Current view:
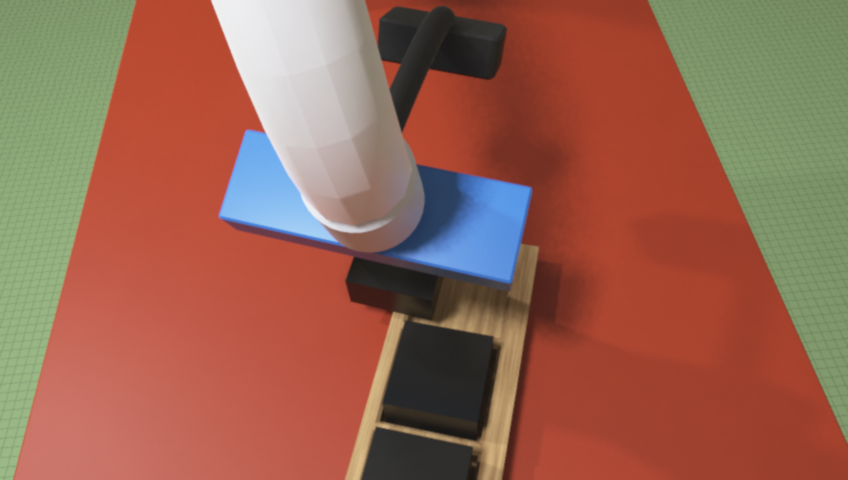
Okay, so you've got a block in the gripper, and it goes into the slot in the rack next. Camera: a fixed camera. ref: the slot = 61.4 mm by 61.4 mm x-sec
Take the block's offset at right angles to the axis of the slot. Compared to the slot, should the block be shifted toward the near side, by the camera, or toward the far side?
Toward the near side, 10.9 mm.

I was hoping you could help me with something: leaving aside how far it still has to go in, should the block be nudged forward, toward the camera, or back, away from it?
forward

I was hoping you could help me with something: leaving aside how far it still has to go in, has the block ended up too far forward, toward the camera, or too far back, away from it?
back

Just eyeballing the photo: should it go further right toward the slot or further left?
It should go further right.

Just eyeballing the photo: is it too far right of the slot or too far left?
It's too far left.

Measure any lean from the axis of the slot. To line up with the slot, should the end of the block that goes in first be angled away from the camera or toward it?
toward

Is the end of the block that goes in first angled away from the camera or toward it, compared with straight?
away

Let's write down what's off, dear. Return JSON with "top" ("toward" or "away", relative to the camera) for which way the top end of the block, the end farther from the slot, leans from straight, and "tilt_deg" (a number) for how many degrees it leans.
{"top": "toward", "tilt_deg": 6}

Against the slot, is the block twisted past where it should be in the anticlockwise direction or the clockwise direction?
clockwise

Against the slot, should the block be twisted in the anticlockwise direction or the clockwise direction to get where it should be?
anticlockwise

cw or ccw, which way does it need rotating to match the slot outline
ccw
